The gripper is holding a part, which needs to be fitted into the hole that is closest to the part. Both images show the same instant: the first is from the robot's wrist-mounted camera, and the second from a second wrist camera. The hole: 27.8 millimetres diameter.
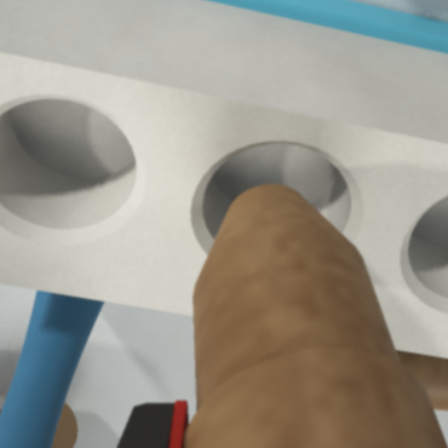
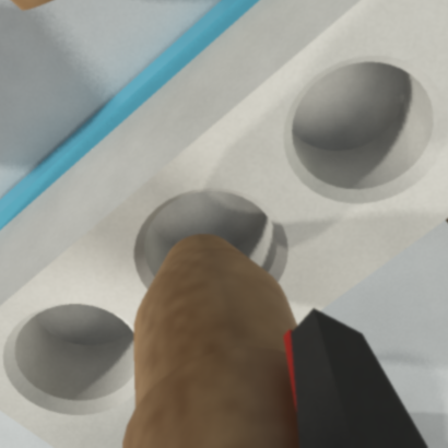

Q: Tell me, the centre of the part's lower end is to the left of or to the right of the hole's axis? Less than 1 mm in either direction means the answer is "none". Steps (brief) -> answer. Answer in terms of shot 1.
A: Tip at [267, 218], hole at [277, 214]
Gap along the axis ≈ 2.6 mm
Pushed straight in, it lands at [267, 208]
Its miss has a component of 9.7 px to the left
Scale that way ≈ 5.46 px/mm
Offset = 9.7 / 5.46 = 1.8 mm
Final answer: left
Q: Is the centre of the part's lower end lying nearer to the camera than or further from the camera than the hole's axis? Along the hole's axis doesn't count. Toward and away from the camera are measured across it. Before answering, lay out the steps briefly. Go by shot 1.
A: Shot 1: tip at [267, 218], hole at [277, 214]
Shot 2: tip at [201, 266], hole at [211, 254]
Let g be the gap along the axis, d the offset away from shot 1's camera, and s the offset to the right in shot 1
s ≈ -1.8 mm
In shot 1 it looks 0.5 mm out along the axis: 0.64 g + 0.77 d + 0.01 s = 0.5
In shot 2 it looks -2.2 mm across the axis (right is positive): 0.82 d + 0.57 s = -2.2
Solving: g = 2.5 mm, d = -1.4 mm
Final answer: nearer
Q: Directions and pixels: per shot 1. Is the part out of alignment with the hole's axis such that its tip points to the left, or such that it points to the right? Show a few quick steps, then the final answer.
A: Tip at [267, 218]
30 mm back along its center line: [297, 372]
If it were straight, that would be at [271, 369]
The difference has a component of 25.6 px to the right
At about 7.37 px/mm, that's 25.6 / 7.37 = 3.5 mm
Its tail end leans asin(3.5 / 30) = 7° that way, so its tip points to the left
Final answer: left
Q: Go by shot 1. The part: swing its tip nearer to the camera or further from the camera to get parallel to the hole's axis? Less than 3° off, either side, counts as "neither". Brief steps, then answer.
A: If it were straight, the part would be seen about 40° from end-on
It's seen about 42° from end-on
Its tail end leans 42 - 40 = 2° further from the camera, so its tip points nearer to the camera
Final answer: neither
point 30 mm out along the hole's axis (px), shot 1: [283, 359]
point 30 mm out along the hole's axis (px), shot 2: [220, 384]
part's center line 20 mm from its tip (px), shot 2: [215, 341]
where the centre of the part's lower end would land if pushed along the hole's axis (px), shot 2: [200, 258]
